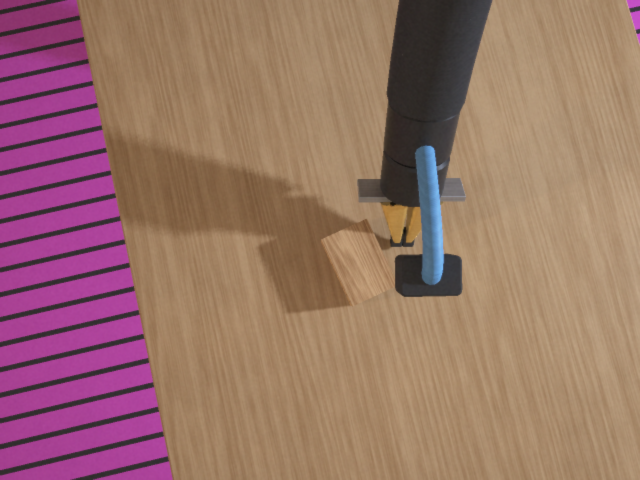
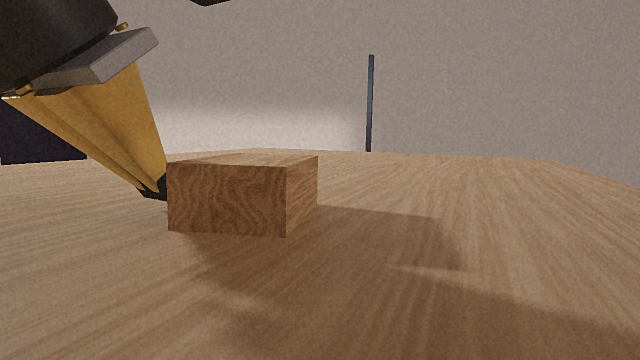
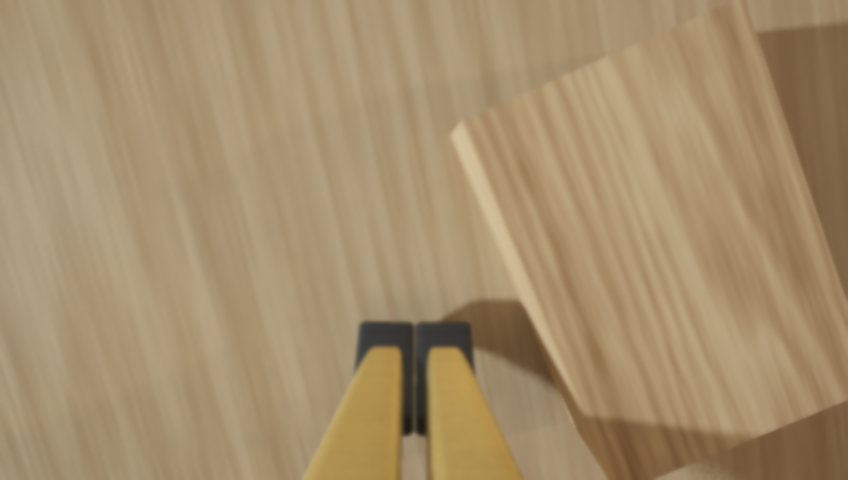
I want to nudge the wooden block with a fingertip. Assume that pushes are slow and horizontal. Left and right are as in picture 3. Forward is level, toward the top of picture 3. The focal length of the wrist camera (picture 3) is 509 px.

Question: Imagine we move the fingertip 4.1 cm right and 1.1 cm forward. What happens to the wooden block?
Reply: It slides, and turns counterclockwise by about 25° (seen from above).

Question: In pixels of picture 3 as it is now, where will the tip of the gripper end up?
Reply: (628, 274)
